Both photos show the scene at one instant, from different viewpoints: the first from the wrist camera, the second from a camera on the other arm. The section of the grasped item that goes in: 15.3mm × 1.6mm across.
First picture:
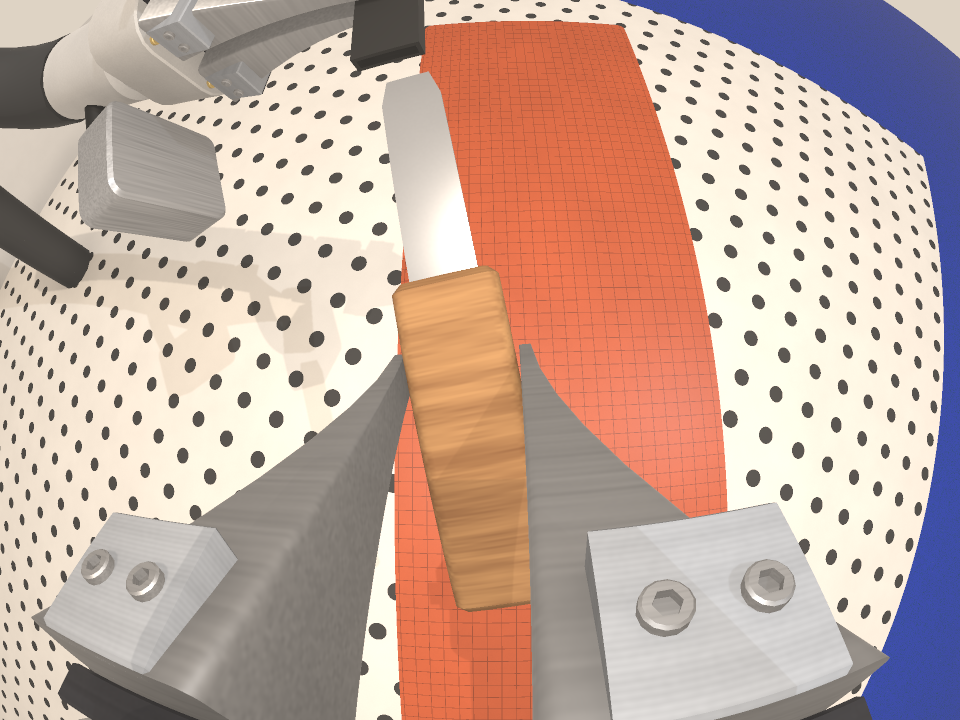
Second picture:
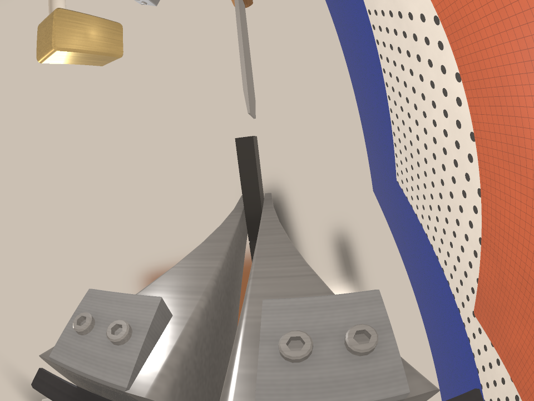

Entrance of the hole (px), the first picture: (387, 56)
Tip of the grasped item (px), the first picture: (407, 77)
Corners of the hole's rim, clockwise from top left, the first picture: (356, 61), (415, 45), (419, 52), (361, 68)
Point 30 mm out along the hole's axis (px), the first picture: (387, 148)
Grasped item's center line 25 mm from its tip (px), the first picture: (421, 154)
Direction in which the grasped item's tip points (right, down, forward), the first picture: [-0.19, -0.98, 0.06]
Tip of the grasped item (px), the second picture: (252, 116)
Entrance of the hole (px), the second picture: (247, 137)
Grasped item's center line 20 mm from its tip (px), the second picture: (246, 67)
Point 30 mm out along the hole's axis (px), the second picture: (238, 56)
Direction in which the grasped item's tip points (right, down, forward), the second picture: [0.11, 0.99, 0.13]
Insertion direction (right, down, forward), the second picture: [0.11, 0.96, 0.25]
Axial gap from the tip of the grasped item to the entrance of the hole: 8 mm
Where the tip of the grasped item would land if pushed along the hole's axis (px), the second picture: (254, 136)
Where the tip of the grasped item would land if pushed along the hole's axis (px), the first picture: (407, 56)
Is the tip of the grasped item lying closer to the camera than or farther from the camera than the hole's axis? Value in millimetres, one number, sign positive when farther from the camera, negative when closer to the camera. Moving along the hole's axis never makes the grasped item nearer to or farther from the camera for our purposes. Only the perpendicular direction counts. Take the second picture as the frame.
5
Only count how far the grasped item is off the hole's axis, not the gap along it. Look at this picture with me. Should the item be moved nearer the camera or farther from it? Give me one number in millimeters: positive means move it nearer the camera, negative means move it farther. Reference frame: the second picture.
+5 mm
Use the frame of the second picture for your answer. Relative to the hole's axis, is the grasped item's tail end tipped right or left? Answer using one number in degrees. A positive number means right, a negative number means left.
0
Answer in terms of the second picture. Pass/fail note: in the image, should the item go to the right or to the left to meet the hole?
To the left
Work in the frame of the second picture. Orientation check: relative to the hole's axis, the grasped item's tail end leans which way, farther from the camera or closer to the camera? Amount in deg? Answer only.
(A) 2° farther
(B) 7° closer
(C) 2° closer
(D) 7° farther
D
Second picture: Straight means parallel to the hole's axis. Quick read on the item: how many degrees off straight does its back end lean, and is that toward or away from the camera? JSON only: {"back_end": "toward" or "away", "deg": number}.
{"back_end": "away", "deg": 7}
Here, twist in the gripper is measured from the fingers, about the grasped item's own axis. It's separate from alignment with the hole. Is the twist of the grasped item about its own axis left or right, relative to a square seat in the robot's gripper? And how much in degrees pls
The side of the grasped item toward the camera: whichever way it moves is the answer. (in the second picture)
0°
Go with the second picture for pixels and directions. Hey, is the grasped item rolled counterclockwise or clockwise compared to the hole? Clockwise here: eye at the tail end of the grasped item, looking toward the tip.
Clockwise
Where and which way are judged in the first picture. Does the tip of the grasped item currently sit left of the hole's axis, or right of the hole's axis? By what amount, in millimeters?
5 mm right
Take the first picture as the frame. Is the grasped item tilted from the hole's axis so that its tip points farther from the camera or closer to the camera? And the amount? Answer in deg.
3° farther
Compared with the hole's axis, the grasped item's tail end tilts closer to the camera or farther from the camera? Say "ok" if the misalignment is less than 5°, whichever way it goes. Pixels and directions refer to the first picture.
ok
